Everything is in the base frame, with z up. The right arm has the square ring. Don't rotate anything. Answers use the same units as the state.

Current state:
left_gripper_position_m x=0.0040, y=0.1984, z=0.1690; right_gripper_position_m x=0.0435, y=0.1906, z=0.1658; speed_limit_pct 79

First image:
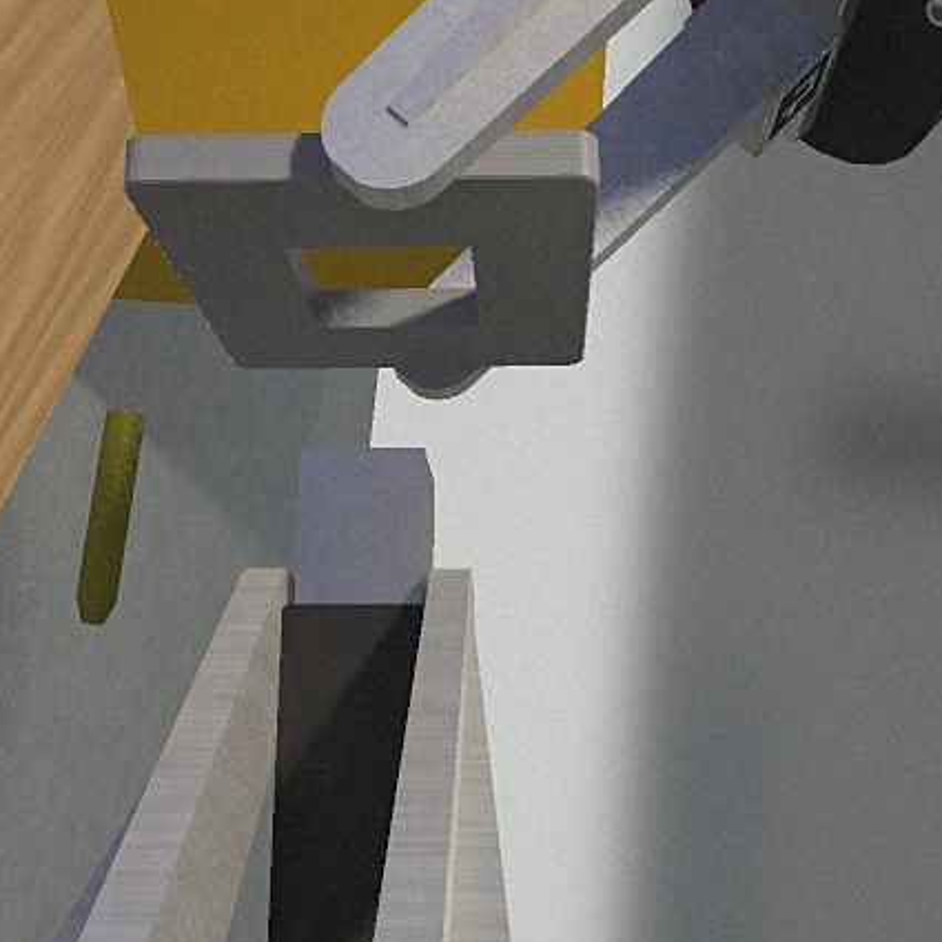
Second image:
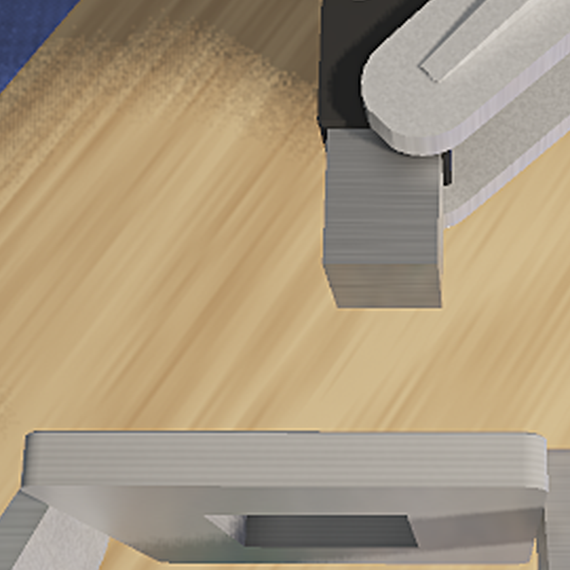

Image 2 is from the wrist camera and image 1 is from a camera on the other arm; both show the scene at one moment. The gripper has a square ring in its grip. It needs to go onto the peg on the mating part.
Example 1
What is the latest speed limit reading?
79%
